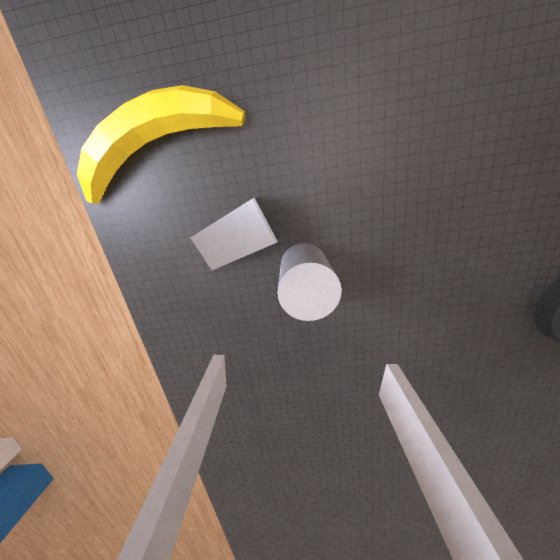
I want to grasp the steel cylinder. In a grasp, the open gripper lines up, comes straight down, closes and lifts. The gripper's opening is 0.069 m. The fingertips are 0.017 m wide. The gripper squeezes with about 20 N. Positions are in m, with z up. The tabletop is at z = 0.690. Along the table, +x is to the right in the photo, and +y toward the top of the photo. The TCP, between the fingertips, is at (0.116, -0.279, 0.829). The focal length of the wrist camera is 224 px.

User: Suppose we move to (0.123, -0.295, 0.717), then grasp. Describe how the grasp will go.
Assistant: It slips out as the fingers close.

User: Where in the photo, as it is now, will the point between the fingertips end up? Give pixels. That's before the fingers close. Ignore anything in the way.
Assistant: (303, 299)

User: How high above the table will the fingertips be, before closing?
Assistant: 0.027 m
